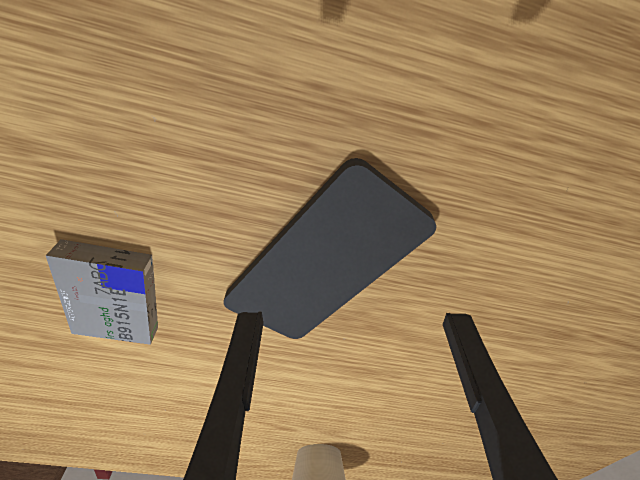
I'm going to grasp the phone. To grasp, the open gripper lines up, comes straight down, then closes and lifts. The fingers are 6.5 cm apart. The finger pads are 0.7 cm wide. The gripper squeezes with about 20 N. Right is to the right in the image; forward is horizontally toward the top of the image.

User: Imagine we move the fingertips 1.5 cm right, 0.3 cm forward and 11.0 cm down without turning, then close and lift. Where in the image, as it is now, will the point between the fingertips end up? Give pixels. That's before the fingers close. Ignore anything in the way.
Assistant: (366, 168)

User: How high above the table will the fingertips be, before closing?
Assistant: 0.6 cm

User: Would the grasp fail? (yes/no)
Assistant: yes
